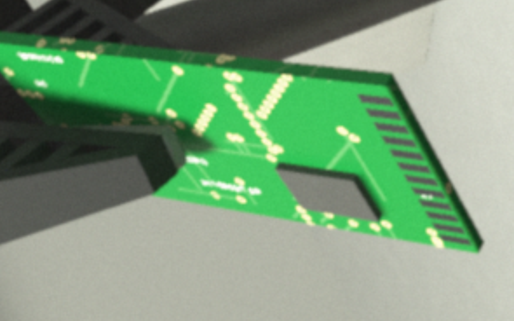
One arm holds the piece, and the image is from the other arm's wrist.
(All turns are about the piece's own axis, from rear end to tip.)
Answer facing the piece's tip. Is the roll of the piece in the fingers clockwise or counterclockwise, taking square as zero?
Counterclockwise
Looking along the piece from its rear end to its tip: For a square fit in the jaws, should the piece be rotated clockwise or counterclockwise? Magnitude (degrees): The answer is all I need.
19 degrees counterclockwise
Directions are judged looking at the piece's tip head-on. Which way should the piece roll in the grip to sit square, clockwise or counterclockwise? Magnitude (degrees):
19 degrees clockwise
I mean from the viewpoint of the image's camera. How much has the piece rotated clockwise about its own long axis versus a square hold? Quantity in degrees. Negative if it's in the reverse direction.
-19
